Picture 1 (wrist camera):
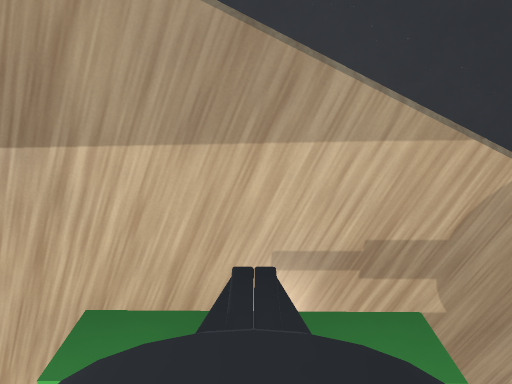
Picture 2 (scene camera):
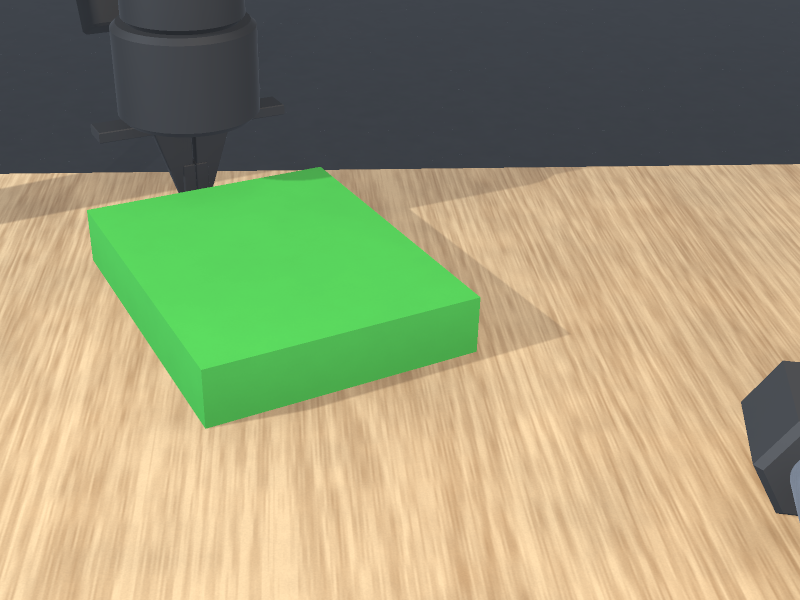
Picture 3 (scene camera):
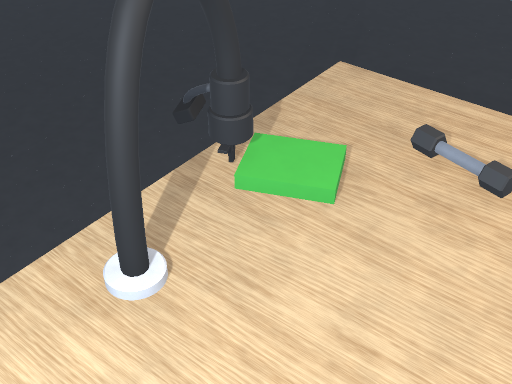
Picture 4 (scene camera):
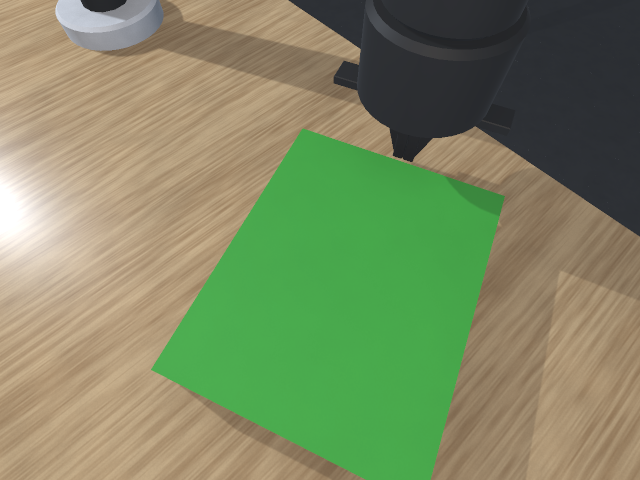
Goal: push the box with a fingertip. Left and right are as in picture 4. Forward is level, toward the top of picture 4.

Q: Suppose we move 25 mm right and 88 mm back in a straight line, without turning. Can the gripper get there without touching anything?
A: No
